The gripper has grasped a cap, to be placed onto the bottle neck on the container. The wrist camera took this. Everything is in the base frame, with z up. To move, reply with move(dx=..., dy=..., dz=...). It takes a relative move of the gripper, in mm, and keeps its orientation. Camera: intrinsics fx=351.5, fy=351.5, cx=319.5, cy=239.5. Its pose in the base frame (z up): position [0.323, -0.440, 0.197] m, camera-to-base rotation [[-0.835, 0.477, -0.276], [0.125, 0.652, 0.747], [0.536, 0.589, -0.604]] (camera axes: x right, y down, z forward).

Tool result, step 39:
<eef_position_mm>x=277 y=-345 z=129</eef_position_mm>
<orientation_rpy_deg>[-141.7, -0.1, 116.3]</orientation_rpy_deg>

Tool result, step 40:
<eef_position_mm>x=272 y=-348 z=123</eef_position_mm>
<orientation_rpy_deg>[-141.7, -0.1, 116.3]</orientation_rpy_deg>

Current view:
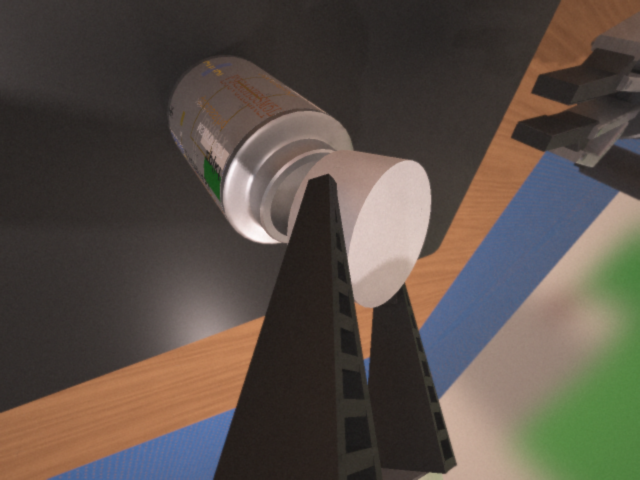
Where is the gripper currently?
x=272 y=-348 z=123
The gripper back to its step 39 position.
move(dx=5, dy=3, dz=6)
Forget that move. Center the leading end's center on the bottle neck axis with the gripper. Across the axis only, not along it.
move(dx=0, dy=5, dz=0)
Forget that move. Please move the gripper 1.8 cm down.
move(dx=0, dy=0, dz=-18)
